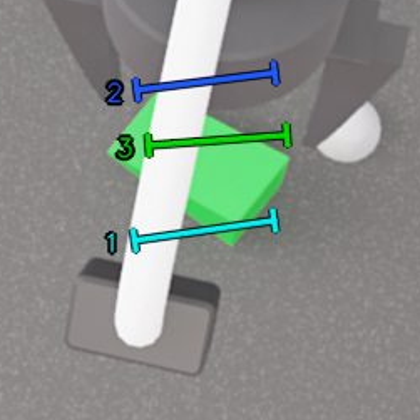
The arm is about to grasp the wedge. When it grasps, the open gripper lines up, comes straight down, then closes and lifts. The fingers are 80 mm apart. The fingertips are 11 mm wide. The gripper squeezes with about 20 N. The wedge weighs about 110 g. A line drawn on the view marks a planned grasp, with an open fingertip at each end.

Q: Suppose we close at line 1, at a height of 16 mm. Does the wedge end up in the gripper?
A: No.
